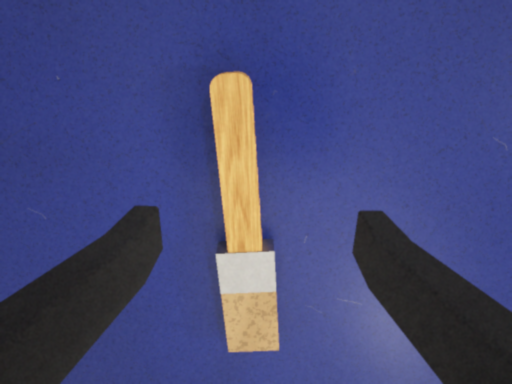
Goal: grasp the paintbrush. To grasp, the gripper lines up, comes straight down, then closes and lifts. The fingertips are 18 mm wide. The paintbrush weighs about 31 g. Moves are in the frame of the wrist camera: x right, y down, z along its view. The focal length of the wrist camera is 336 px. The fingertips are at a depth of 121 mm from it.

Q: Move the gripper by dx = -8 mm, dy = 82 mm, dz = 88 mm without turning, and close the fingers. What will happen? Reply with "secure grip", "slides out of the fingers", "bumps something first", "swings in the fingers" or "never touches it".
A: secure grip

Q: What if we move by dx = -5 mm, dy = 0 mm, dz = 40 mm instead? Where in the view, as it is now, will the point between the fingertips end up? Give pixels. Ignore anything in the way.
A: (247, 221)

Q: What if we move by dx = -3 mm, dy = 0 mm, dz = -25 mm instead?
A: (248, 241)

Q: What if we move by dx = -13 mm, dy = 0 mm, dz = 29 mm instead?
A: (228, 223)

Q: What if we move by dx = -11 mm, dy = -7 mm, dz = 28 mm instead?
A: (232, 207)

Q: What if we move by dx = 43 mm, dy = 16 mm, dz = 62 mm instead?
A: (337, 248)

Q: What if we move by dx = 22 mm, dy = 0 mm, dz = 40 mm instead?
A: (302, 221)

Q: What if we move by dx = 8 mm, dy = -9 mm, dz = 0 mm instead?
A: (279, 205)

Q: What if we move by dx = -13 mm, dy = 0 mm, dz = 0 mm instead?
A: (222, 231)
